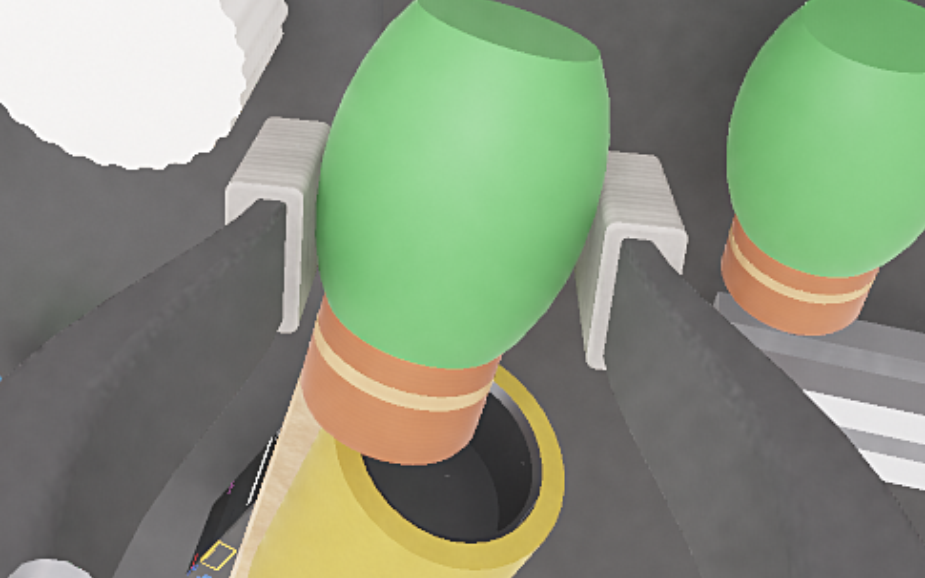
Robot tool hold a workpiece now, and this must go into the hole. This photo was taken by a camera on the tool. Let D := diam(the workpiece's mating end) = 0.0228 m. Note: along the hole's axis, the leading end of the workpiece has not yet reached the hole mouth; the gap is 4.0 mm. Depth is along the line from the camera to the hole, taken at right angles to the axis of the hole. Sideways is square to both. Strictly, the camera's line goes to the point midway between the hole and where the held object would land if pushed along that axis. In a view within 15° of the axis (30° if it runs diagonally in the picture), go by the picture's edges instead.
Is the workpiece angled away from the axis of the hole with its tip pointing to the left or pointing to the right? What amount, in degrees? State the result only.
right, 12°
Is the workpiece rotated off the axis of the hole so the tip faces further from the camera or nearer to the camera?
nearer
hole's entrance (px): (451, 444)
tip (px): (386, 403)
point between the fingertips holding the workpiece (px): (454, 200)
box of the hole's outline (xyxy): [365, 364, 535, 535]
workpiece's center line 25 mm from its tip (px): (442, 229)
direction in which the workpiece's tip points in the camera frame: [-0.27, 0.92, 0.28]
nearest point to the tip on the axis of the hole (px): (462, 428)
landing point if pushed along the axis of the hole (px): (376, 420)
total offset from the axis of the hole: 10.3 mm
